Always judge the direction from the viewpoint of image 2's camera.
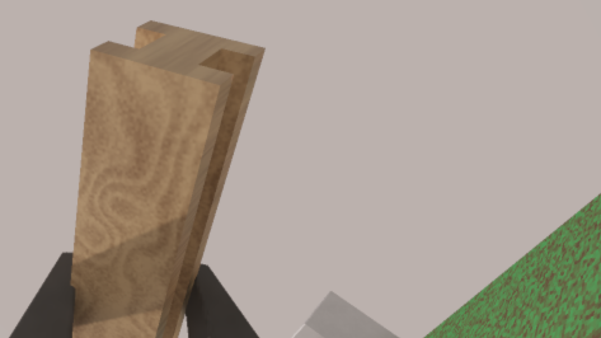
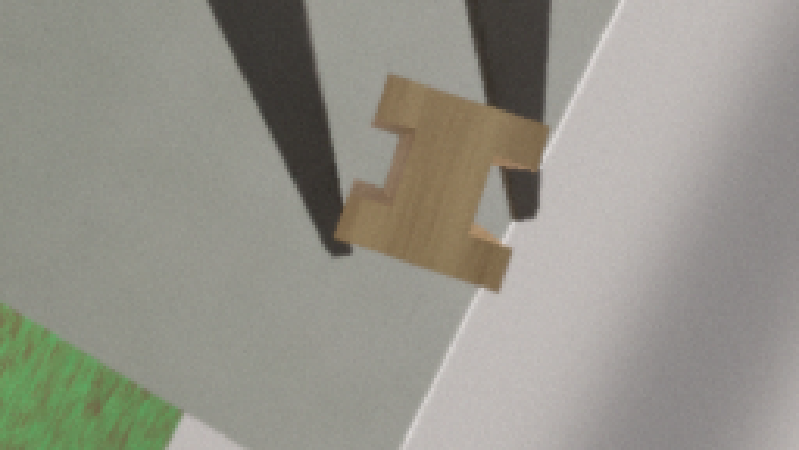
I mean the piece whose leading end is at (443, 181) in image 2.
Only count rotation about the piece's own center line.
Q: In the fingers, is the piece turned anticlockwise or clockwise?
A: Clockwise
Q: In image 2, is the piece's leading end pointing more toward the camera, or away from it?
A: Toward
